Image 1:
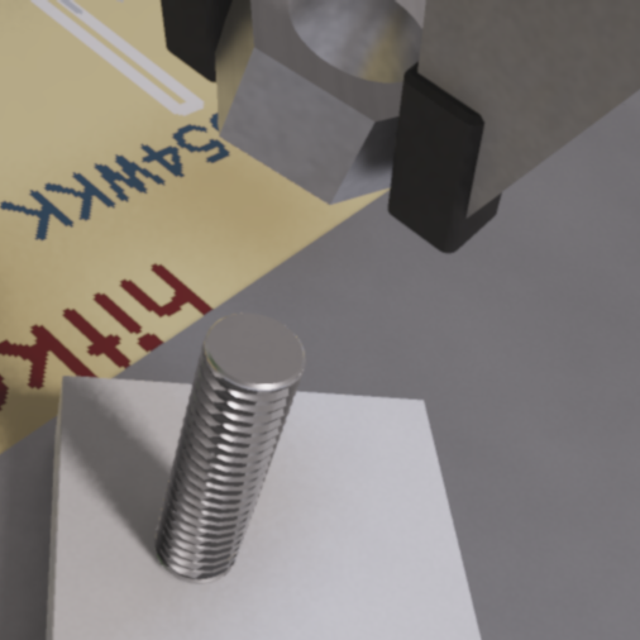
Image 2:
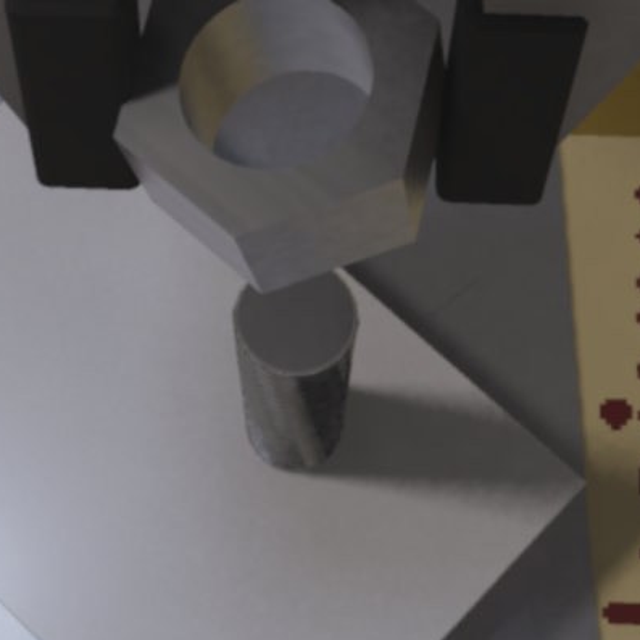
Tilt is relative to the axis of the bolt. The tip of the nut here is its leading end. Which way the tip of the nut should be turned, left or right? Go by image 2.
It should be turned to the left.
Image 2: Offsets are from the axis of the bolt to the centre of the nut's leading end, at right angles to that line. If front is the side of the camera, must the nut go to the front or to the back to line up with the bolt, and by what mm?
To the front, 1 mm.
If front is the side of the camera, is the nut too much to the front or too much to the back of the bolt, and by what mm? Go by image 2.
Too much to the back, 1 mm.
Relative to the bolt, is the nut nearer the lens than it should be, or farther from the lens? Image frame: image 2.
Farther
